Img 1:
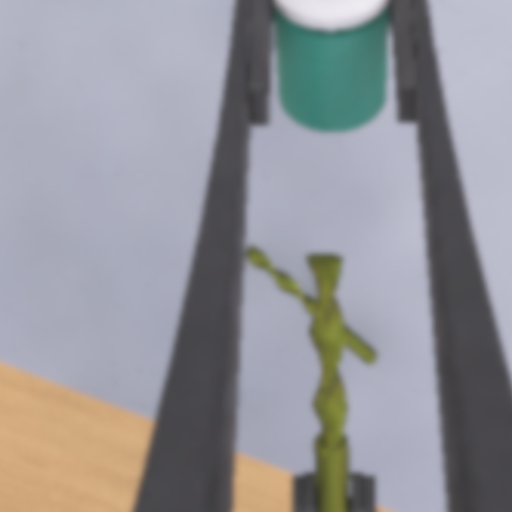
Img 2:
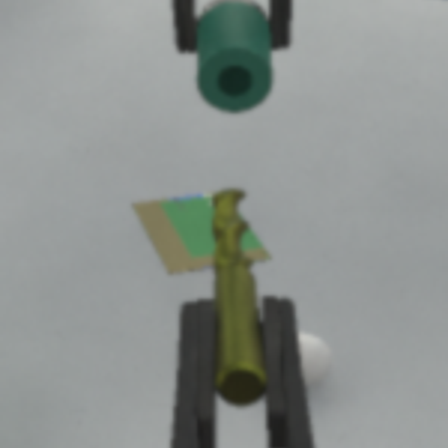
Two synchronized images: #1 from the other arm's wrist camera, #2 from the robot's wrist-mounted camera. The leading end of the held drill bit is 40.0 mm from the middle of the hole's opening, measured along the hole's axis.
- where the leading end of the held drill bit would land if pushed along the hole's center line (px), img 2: [225, 80]
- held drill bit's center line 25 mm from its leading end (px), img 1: [328, 373]
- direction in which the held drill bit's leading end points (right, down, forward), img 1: [-0.04, -0.92, -0.40]
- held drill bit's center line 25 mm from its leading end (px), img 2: [232, 246]
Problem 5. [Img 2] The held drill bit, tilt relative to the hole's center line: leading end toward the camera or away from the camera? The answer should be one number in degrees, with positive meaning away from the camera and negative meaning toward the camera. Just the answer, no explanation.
17.6
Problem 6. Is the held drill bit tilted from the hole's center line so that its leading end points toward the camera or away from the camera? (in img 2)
away
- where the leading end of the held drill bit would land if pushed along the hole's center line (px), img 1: [319, 94]
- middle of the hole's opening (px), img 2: [234, 81]
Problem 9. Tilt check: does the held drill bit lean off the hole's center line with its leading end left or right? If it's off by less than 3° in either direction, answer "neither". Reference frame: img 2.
neither
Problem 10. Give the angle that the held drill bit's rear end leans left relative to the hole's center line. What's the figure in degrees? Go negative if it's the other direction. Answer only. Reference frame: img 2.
-0.8
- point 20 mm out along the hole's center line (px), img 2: [237, 135]
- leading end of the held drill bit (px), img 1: [324, 257]
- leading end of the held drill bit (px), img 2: [229, 196]
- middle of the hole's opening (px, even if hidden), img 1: [332, 93]
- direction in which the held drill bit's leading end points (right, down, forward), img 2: [-0.01, -0.44, 0.90]
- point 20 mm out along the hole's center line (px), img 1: [334, 180]
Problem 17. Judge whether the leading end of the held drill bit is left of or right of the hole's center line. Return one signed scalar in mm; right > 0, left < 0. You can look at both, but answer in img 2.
-2
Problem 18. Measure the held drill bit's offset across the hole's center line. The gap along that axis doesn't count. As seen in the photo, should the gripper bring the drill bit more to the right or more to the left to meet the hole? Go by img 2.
It should bring it more to the right.
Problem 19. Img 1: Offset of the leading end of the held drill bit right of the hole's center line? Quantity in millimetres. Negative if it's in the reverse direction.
-2
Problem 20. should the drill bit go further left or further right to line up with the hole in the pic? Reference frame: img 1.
further right
